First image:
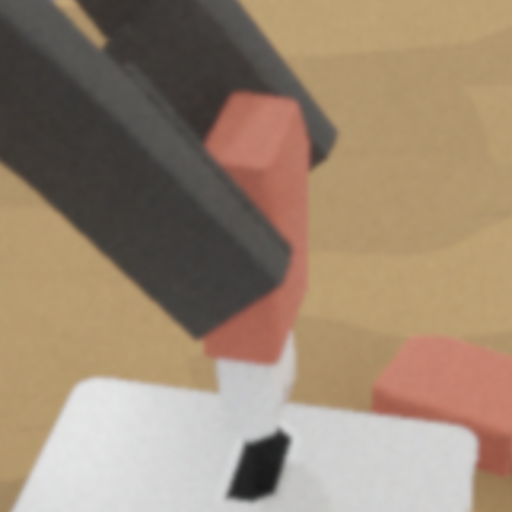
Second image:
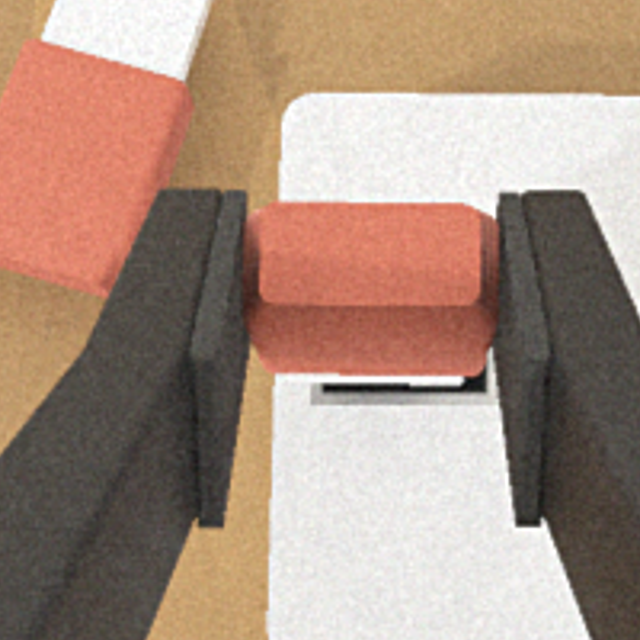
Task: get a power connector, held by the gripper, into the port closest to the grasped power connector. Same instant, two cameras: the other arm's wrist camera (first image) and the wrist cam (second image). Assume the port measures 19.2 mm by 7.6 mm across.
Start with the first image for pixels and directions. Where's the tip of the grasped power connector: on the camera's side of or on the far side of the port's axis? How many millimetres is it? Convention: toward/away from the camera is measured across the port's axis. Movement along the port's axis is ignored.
far side, 3 mm
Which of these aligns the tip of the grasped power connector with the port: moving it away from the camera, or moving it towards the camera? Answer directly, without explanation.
towards
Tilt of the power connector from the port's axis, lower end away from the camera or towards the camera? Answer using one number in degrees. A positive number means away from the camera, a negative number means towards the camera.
-1
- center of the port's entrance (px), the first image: [261, 462]
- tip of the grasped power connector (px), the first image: [261, 402]
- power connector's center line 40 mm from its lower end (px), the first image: [251, 152]
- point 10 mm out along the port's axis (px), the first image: [258, 411]
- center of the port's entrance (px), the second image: [404, 361]
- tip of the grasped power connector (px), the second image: [375, 350]
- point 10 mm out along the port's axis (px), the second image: [406, 345]
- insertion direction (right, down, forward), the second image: [-0.04, 0.33, 0.94]
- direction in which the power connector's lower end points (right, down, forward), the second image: [-0.03, 0.34, 0.94]
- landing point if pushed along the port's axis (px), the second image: [375, 364]
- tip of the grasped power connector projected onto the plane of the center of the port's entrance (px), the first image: [263, 448]
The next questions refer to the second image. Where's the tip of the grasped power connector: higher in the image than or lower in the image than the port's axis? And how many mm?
0 mm
